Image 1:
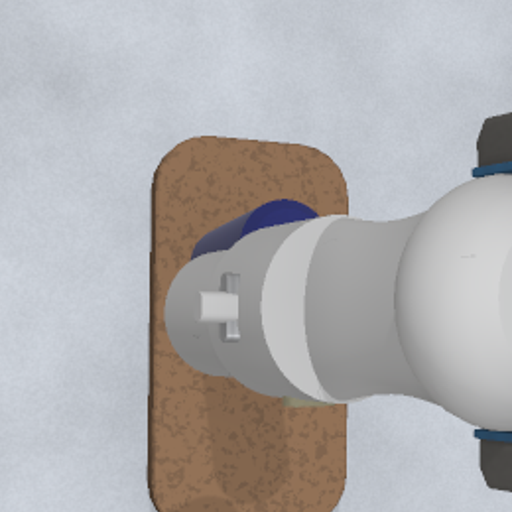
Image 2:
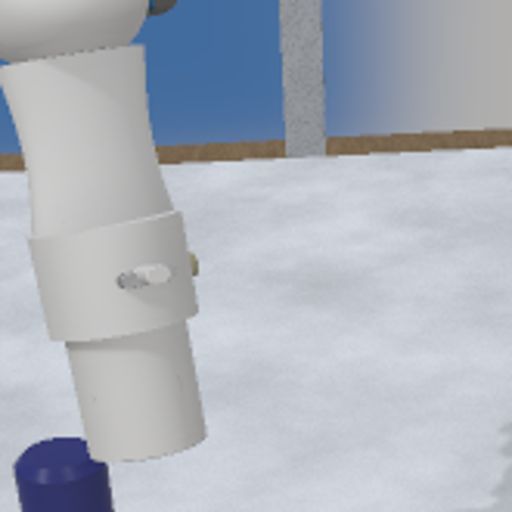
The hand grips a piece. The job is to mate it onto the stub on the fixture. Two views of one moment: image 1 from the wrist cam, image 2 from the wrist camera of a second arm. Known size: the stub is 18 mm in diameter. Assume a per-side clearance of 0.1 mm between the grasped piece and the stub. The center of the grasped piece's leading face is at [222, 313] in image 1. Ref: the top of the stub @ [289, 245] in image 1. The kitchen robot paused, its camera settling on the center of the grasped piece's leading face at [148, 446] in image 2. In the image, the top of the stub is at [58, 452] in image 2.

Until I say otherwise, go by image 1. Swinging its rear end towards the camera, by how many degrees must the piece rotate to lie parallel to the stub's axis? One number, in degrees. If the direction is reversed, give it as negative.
12

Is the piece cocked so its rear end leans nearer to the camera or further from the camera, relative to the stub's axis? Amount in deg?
12 deg further

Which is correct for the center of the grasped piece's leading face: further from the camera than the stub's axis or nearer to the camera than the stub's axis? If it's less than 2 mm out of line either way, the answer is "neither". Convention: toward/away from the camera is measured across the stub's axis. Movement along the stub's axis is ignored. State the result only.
Nearer

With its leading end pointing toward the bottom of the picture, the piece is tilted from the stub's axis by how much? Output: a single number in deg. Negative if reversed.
-4

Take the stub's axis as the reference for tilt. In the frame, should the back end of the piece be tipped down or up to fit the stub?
up
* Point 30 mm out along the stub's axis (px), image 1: [346, 226]
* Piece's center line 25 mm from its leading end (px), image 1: [293, 311]
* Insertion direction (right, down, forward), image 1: [-0.39, 0.03, 0.92]
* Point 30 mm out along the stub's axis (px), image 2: [32, 296]
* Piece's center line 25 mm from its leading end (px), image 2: [121, 308]
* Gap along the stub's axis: 2.6 mm
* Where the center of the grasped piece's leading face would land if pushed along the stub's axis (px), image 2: [150, 458]
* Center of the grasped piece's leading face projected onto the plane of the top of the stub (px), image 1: [219, 314]
